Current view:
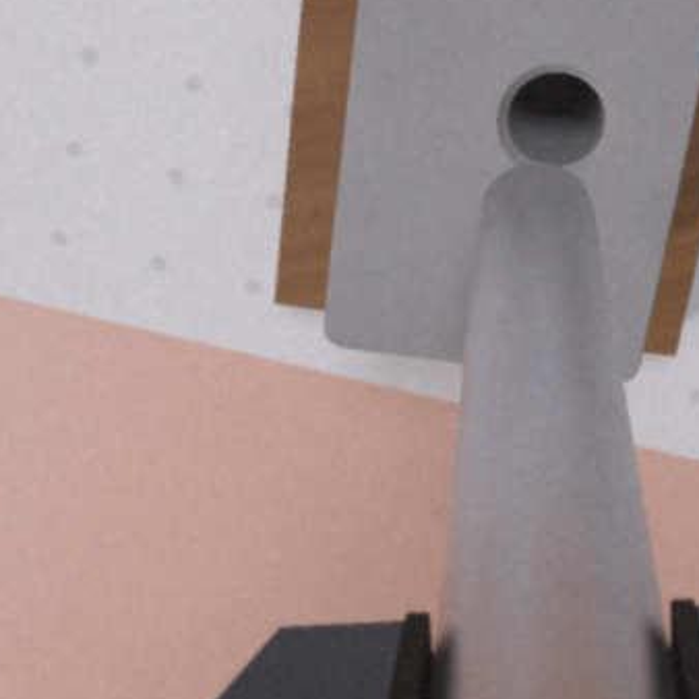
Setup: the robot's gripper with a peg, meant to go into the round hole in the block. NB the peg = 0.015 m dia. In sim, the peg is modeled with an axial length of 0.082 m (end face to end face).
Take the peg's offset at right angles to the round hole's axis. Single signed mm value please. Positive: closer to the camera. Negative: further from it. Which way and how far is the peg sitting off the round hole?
-4.6
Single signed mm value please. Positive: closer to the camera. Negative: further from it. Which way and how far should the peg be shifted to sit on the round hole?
4.6
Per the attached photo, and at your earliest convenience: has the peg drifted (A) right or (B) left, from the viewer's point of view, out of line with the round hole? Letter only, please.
B
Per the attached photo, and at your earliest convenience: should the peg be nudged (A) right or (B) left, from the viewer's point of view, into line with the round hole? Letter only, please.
A
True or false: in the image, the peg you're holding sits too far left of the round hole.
True
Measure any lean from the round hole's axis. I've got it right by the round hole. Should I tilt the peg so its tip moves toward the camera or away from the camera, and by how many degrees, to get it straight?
Tip away from the camera, 2.7°
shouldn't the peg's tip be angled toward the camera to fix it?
no
